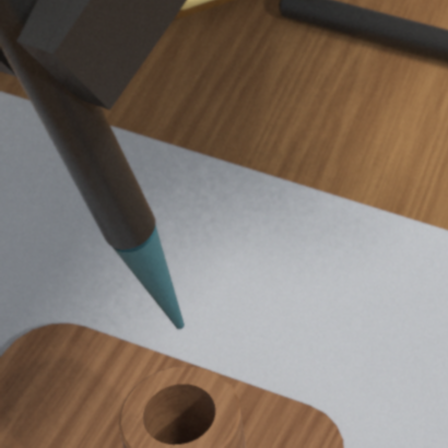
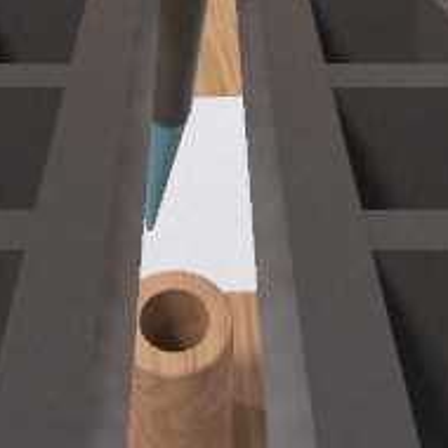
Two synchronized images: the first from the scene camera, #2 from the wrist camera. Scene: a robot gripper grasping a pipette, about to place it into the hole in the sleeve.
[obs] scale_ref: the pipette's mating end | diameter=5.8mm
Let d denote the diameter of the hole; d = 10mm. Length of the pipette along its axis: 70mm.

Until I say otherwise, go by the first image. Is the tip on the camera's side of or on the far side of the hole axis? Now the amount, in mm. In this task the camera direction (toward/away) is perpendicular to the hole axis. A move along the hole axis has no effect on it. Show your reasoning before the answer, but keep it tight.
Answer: The first image: tip at [180, 325], hole at [179, 413]
The second image: tip at [149, 227], hole at [174, 320]
Let g be the gap along the axis, d the offset away from the first image's camera, and s the offset to the right in the first image
s ≈ 2.3 mm
In the first image it looks 10.8 mm out along the axis: 0.57 g + 0.82 d - 0.01 s = 10.8
In the second image it looks 11.5 mm out along the axis: 0.52 g - 0.67 d - 0.53 s = 11.5
Solving: g = 21.9 mm, d = -2.0 mm
=> 2.0 mm to the camera's side
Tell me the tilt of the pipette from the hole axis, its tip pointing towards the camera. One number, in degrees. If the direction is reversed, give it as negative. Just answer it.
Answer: -1
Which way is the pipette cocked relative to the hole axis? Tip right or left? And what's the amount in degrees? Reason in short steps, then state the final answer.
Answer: Tip at [180, 325]
50 mm back along its center line: [45, 63]
If it were straight, that would be at [126, 35]
The difference has a component of 85.0 px left
At about 9.8 px/mm, that's 85.0 / 9.8 = 8.7 mm
Its back end leans asin(8.7 / 50) = 10° that way, so its tip points right
=> 10° right
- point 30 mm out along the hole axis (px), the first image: [152, 276]
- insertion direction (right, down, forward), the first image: [0.00, 0.70, 0.71]
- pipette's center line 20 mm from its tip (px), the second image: [165, 113]
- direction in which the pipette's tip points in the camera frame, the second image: [-0.12, 0.84, 0.54]
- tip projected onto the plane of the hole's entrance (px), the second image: [152, 319]
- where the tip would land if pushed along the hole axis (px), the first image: [198, 422]
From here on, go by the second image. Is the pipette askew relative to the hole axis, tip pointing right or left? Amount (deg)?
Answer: 7° left
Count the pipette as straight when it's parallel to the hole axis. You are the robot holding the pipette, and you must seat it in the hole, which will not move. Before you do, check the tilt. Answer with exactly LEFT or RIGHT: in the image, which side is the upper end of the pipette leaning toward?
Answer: RIGHT
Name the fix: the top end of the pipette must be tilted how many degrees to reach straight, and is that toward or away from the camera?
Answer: 7 degrees toward the camera
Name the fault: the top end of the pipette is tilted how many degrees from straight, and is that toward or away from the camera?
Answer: 7 degrees away from the camera
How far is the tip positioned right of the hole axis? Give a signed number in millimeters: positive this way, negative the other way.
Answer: -3.0
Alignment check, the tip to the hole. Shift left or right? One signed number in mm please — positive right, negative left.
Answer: 3.0
